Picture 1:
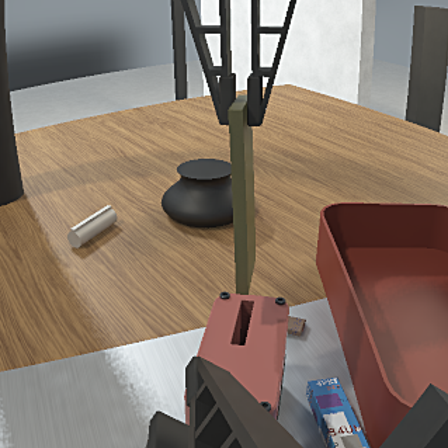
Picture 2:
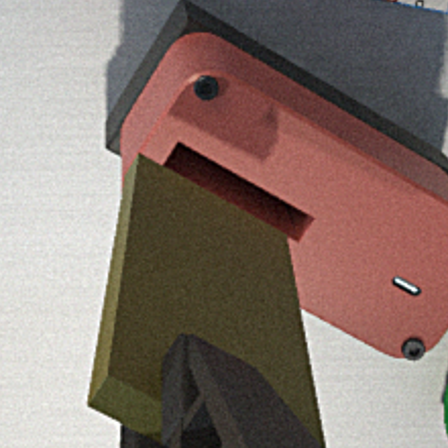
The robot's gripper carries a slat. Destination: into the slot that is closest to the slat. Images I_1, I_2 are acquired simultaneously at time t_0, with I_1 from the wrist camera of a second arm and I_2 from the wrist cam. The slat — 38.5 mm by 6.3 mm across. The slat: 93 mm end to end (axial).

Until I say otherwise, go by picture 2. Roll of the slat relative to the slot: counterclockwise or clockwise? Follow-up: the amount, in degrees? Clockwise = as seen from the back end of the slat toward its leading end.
Counterclockwise, 1 deg
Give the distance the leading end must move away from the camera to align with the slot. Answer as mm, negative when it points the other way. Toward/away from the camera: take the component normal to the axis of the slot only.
7.9
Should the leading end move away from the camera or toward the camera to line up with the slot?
Away
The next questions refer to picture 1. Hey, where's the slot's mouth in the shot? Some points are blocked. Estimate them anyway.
(243, 321)
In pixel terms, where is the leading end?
(246, 276)
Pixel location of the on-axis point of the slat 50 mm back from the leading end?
(243, 187)
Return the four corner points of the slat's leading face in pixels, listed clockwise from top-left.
(244, 259), (255, 259), (248, 295), (235, 294)
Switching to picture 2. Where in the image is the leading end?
(206, 204)
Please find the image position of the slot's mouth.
(239, 192)
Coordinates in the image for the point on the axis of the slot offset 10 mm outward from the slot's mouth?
(244, 208)
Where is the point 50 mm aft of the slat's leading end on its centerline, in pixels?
(208, 311)
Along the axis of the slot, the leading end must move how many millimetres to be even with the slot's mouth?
21.7 mm
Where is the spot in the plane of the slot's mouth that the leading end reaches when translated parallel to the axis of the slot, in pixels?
(199, 171)
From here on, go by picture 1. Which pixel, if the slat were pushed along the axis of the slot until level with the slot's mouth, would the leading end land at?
(245, 309)
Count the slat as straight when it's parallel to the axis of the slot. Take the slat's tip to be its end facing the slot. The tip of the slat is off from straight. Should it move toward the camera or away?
away
